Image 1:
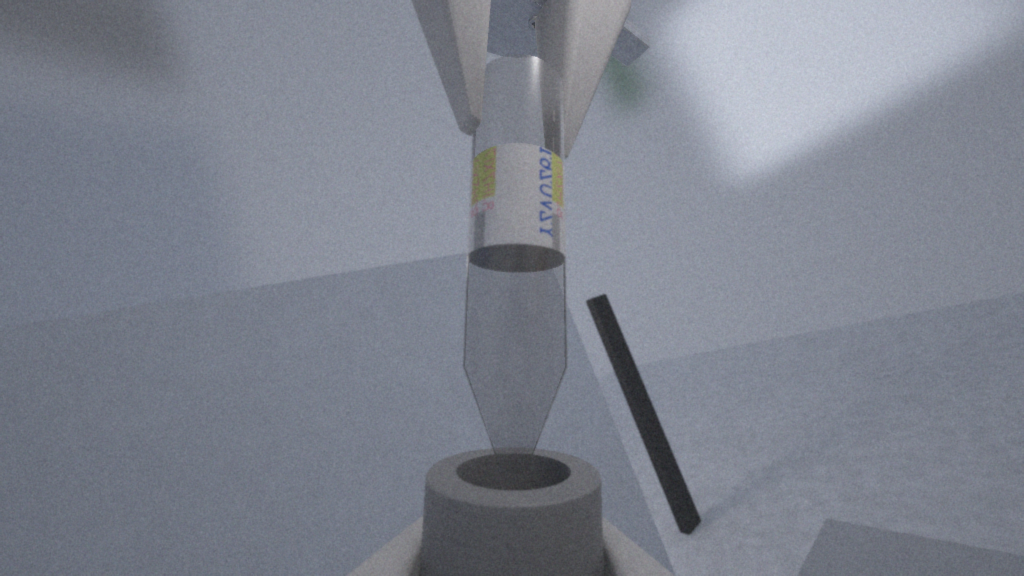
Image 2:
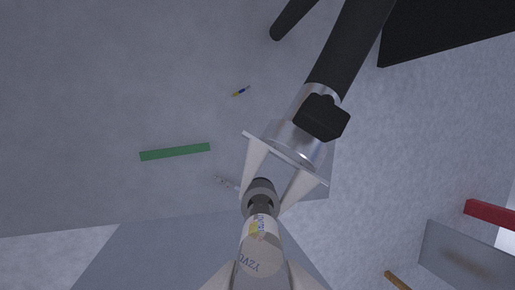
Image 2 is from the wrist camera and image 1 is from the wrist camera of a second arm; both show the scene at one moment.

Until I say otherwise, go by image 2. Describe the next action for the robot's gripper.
It's lined up and straight, so slide it straight in.
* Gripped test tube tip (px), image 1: (513, 468)
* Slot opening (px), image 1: (513, 468)
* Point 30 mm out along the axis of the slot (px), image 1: (515, 343)
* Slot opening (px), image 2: (260, 207)
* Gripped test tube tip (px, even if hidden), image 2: (260, 207)
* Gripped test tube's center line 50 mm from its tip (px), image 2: (260, 230)
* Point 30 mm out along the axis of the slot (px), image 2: (260, 219)
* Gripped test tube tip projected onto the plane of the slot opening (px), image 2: (260, 207)
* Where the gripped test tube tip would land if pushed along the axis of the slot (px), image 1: (513, 468)
